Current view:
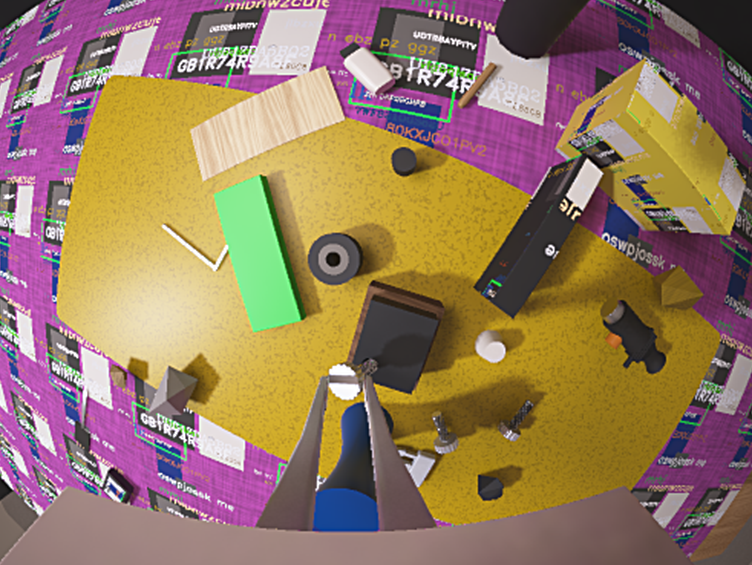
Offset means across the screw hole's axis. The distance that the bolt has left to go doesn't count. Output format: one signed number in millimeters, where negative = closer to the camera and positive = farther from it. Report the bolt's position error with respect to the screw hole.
-1.9
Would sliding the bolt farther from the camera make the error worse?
No
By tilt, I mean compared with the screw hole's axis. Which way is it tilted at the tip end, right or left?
right
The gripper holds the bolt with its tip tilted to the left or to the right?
The tip is tilted to the right.
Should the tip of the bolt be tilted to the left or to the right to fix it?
The tip should be tilted to the left.
